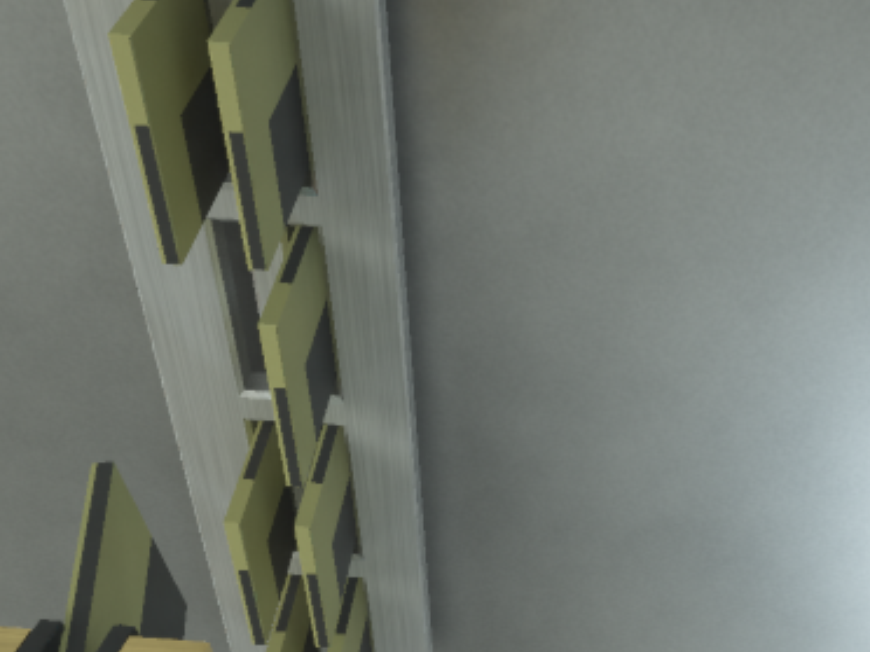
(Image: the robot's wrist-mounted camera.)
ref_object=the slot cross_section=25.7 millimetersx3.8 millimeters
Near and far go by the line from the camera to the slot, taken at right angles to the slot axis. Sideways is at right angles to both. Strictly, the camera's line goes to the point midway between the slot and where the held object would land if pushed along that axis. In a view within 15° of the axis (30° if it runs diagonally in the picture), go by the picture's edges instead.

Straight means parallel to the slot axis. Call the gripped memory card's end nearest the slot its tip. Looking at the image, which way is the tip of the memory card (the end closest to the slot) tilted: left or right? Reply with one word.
left
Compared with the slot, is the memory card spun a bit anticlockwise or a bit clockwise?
anticlockwise
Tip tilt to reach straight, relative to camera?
2° away from the camera.
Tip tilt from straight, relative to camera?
2° toward the camera.
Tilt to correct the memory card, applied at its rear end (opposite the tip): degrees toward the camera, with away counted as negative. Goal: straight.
2°
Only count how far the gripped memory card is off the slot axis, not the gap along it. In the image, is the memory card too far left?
Yes
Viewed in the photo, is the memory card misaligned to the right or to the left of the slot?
Left
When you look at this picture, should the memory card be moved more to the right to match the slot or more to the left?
right
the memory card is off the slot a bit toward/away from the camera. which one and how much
away, 1.0 mm
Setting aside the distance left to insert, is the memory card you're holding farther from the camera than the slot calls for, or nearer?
Farther
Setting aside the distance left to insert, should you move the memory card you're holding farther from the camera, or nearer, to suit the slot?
Nearer
